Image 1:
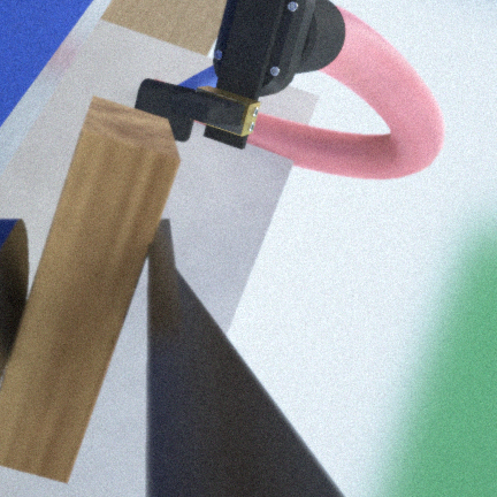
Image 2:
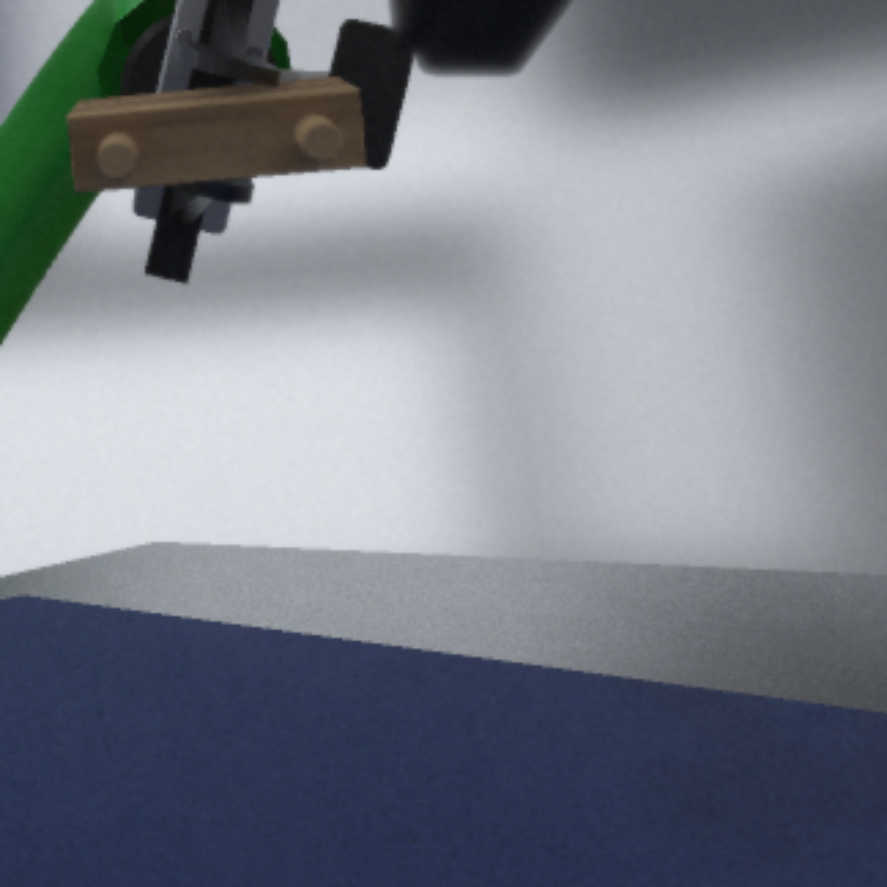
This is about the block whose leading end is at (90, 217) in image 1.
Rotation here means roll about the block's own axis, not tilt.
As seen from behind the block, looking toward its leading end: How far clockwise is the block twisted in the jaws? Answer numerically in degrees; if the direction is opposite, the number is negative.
18
